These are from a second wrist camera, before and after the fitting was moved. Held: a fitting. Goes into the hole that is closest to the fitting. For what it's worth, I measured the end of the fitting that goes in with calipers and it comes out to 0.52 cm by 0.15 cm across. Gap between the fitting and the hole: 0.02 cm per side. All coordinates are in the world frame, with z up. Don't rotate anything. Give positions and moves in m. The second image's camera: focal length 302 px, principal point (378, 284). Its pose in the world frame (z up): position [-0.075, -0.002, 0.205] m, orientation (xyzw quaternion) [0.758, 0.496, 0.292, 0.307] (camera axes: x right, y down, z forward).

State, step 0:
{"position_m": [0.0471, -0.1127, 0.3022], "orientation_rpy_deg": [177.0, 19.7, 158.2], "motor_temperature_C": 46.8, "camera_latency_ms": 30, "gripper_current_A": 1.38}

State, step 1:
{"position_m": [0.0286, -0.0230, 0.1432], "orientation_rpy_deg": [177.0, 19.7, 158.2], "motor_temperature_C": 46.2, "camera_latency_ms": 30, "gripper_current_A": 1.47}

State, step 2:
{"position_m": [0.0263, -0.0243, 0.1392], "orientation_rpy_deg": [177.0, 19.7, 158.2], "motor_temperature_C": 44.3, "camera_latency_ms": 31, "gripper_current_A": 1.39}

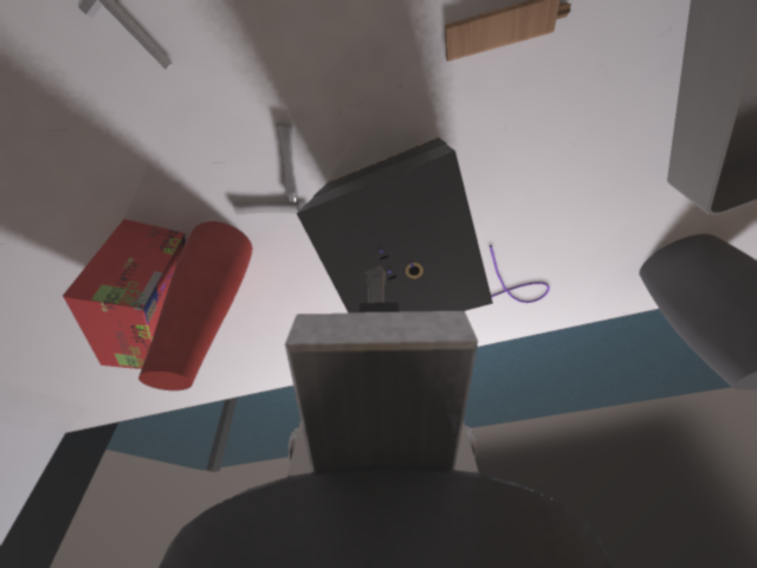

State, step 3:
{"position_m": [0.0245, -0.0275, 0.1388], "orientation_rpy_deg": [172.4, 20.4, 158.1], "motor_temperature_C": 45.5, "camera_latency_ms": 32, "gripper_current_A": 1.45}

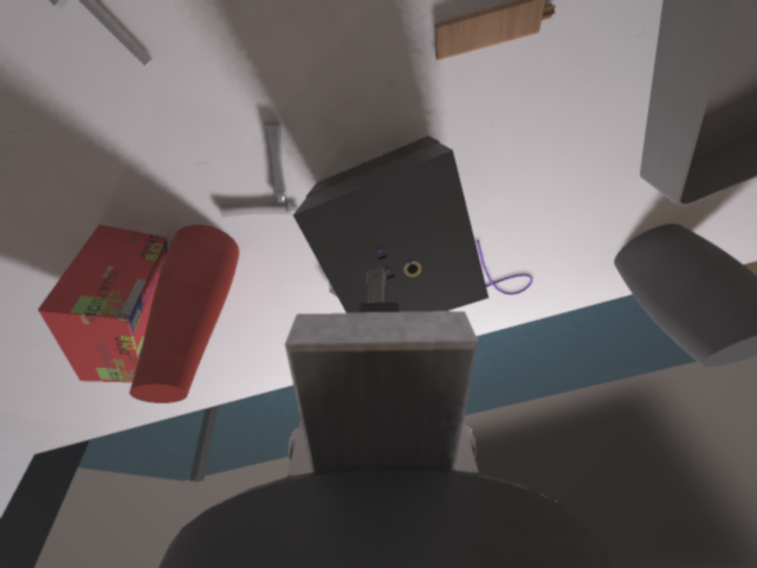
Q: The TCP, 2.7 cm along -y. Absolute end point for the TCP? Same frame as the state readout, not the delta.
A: [0.0245, -0.0545, 0.1388]
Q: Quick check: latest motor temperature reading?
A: 45.5 C
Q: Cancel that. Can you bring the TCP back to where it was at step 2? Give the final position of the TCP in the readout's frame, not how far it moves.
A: [0.0263, -0.0243, 0.1392]
